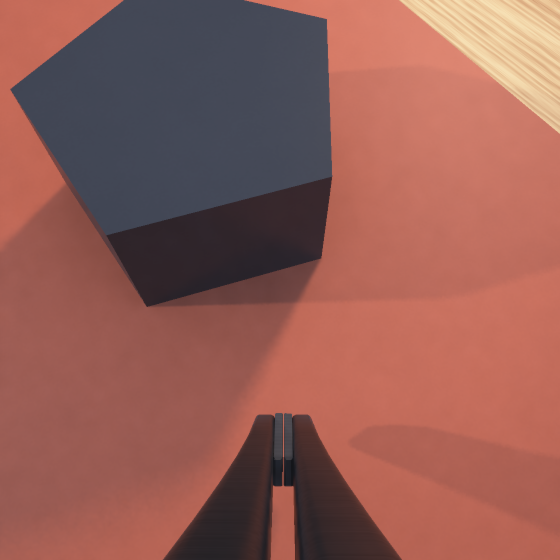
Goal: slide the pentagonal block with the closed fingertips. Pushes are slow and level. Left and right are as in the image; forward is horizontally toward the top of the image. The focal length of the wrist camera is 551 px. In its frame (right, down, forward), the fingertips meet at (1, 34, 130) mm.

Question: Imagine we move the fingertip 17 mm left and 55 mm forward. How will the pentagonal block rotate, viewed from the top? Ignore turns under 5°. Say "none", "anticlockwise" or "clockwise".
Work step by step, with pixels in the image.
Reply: The push goes from (283, 425) to (220, 226).
In the image, it goes mostly up.
The center of mass is at (197, 142). Projected to the push's height, it's at (201, 161).
The push's line passes through the center of mass.
Pushing up, through the center of mass, slides it with almost no turn.
Answer: none
